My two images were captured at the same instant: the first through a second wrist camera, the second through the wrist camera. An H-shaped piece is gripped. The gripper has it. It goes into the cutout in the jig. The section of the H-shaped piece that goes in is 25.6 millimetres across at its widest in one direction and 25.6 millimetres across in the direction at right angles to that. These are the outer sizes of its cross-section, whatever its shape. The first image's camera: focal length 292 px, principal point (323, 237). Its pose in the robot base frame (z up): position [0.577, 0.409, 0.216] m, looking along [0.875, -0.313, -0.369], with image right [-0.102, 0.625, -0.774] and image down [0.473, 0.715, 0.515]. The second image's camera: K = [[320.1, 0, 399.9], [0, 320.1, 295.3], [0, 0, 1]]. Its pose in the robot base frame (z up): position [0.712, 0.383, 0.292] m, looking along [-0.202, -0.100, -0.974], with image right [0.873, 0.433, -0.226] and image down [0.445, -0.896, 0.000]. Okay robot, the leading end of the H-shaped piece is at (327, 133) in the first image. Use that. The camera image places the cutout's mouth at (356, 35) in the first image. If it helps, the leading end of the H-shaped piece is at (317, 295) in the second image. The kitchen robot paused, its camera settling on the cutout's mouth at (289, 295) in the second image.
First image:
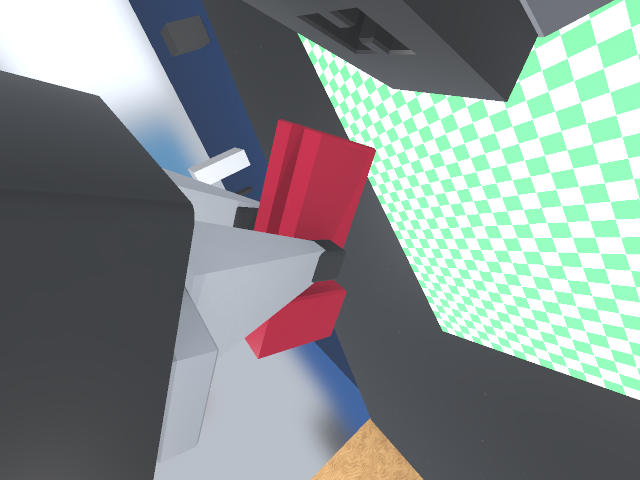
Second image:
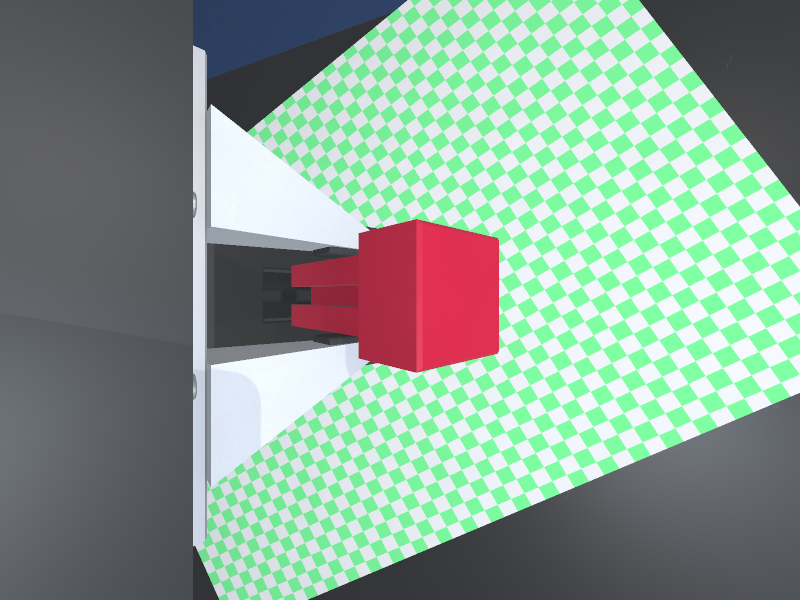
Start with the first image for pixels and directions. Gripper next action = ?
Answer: It's lined up and straight, so push it straight in.
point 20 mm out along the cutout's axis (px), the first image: (337, 101)
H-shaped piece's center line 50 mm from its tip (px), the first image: (292, 258)
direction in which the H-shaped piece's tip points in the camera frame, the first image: [0.28, -0.90, -0.33]
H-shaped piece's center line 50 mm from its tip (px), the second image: (389, 295)
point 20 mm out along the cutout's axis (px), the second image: (307, 295)
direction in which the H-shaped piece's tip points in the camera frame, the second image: [-0.68, 0.00, 0.73]
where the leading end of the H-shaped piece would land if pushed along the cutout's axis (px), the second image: (290, 295)
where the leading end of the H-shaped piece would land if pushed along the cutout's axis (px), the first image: (356, 35)
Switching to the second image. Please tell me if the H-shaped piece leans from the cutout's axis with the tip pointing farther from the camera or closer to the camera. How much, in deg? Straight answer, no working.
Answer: closer, 1 deg
